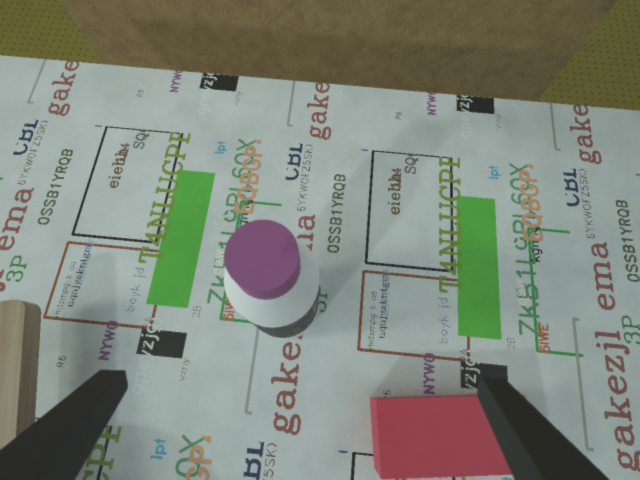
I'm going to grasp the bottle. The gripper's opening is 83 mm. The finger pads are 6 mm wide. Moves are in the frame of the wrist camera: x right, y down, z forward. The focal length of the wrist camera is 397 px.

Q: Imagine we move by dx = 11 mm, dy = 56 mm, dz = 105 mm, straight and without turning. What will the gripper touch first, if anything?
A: Nothing
